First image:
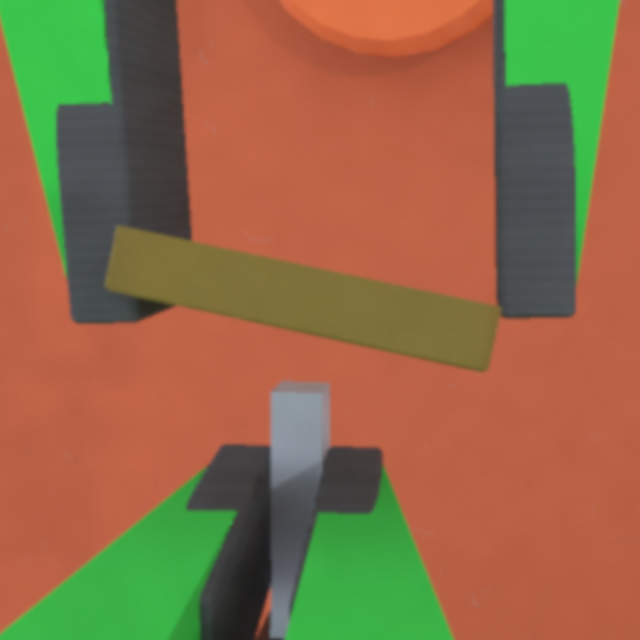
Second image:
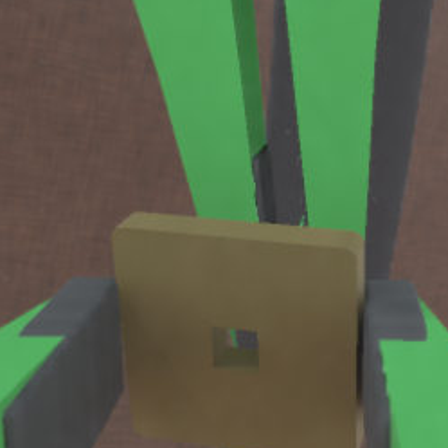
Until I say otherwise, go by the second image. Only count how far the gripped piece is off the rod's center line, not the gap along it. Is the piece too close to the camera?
Yes.
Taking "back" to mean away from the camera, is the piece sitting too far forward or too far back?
too far forward
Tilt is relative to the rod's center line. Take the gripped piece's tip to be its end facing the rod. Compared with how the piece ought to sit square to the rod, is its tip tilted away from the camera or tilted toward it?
Toward it
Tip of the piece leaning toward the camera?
Yes
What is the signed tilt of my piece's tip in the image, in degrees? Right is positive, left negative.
8°
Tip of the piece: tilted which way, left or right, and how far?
8° to the right
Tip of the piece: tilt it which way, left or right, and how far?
8° to the left
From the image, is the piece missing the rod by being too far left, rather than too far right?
Yes
